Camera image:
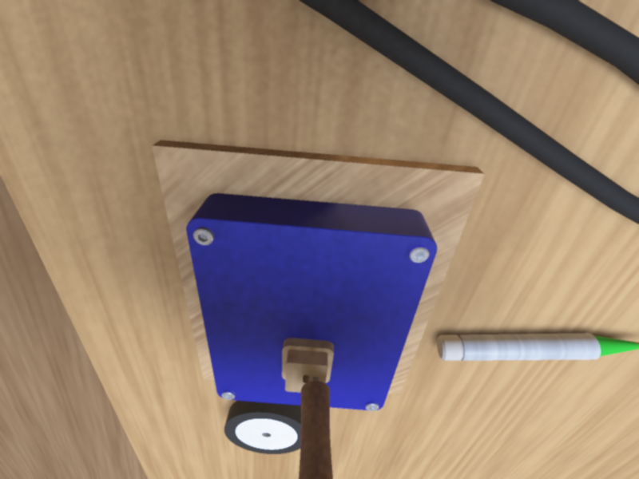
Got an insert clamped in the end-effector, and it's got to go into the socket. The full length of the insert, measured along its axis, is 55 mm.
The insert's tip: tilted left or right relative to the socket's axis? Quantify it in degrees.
3 deg left

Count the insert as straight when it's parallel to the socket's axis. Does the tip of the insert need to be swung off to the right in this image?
Yes.

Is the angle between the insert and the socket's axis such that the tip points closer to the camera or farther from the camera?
Farther

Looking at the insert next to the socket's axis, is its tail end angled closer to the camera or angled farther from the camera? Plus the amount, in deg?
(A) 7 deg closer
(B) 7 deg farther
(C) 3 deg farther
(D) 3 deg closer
A

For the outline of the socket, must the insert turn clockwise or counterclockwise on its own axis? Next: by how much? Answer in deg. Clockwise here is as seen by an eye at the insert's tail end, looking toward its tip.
Unclear from this view: probably between 14 deg clockwise and 16 deg counterclockwise. A closer look or another angle would help.

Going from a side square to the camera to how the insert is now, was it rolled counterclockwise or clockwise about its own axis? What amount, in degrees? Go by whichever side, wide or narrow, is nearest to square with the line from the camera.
Can't tell exactly from this view: somewhere between 23 deg clockwise and 7 deg counterclockwise. I'd look again from closer, or from another side.
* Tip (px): (315, 380)
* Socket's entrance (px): (305, 379)
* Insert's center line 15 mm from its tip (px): (315, 419)
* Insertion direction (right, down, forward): [0.04, -0.56, 0.83]
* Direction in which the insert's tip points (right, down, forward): [-0.02, -0.45, 0.89]

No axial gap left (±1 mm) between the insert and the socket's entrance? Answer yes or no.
Yes
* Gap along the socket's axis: 0.4 mm
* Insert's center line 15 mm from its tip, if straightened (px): (312, 422)
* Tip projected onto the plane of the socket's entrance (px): (315, 379)
